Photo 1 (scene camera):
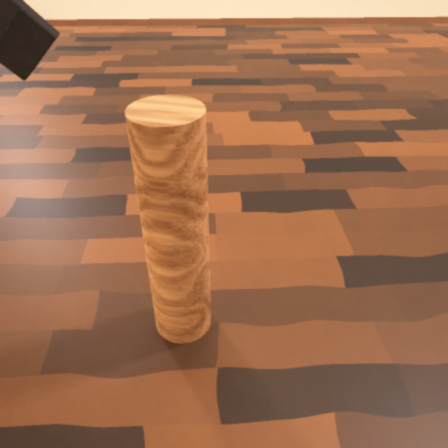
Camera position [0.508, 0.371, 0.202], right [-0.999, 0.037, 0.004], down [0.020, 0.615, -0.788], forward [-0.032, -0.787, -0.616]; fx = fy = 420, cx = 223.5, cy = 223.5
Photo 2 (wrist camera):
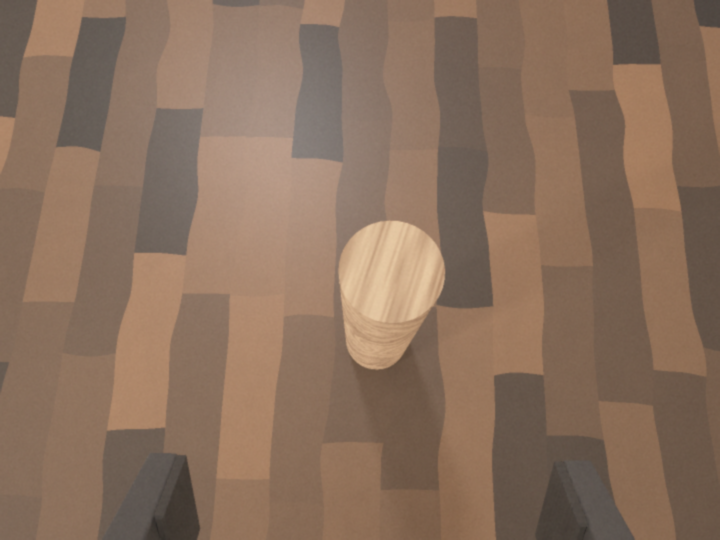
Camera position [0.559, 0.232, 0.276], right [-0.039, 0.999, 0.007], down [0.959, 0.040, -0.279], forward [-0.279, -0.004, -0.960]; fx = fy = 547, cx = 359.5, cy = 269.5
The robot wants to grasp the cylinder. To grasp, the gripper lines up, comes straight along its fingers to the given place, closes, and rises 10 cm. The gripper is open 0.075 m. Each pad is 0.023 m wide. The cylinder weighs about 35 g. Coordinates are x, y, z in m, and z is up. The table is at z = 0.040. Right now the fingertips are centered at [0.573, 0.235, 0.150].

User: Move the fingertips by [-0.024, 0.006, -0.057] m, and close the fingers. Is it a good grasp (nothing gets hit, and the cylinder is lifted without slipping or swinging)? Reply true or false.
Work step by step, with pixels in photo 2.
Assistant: Open fingertips: [271, 394] and [499, 398]
Their height above the table: 0.053 m
Way in: clear.
Between the pads: nothing. They close 0.009 m short of it.
Answer: false
